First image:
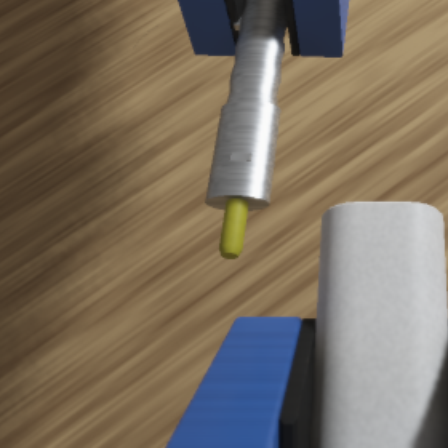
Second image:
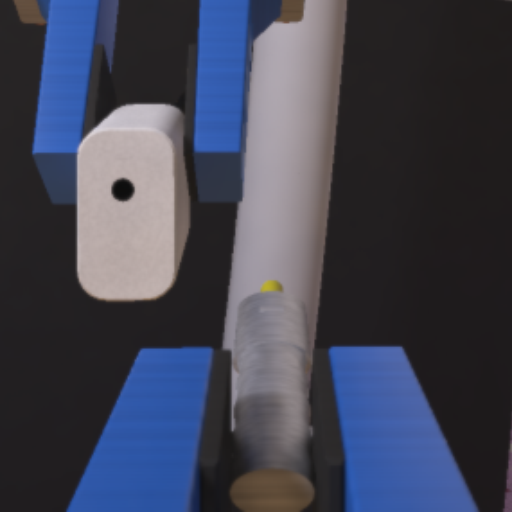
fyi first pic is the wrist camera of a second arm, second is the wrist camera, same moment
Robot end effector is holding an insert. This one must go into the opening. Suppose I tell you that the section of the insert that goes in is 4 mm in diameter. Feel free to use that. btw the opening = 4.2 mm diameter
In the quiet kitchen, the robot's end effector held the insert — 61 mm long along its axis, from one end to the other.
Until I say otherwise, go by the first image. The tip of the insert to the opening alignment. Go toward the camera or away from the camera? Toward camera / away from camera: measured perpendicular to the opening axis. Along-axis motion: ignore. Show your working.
The first image: tip at (229, 256), opening at (386, 230)
The second image: tip at (272, 288), opening at (122, 189)
Let g be the gap along the axis, d the offset away from the first image's camera, and s the offset to the right in the first image
s ≈ -24.9 mm
In the first image it looks -4.0 mm out along the axis: 0.93 g - 0.37 d - 0.04 s = -4.0
In the second image it looks 0.6 mm out along the axis: 0.26 g + 0.75 d + 0.6 s = 0.6
Solving: g = 2.5 mm, d = 19.8 mm
Final answer: Toward
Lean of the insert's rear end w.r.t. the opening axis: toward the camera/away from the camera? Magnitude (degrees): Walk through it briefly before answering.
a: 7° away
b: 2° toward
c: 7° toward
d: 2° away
Tip at (229, 256)
50 mm back along its center line: (263, 23)
If it were straight, that would be at (258, 17)
The difference has a component of 4.7 px away from the camera
At about 2.78 px/mm, that's 4.7 / 2.78 = 1.7 mm
Its rear end leans asin(1.7 / 50) = 2° that way, so its tip points toward the camera
Final answer: d
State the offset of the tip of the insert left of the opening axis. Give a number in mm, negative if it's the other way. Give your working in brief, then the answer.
Tip at (229, 256), opening at (386, 230)
Gap along the axis ≈ 2.4 mm
Pushed straight in, it lands at (227, 270)
Its miss has a component of 155.7 px left
Scale that way ≈ 6.27 px/mm
Offset = 155.7 / 6.27 = 24.8 mm
Final answer: +24.8
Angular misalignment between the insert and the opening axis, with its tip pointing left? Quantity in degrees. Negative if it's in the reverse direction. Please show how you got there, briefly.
Tip at (229, 256)
50 mm back along its center line: (263, 23)
If it were straight, that would be at (258, 17)
The difference has a component of 4.7 px right
At about 4.81 px/mm, that's 4.7 / 4.81 = 1.0 mm
Its rear end leans asin(1.0 / 50) = 1° that way, so its tip points left
Final answer: +1
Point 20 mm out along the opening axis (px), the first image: (386, 114)
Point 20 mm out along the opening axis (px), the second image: (104, 219)
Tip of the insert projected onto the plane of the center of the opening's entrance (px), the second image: (271, 284)
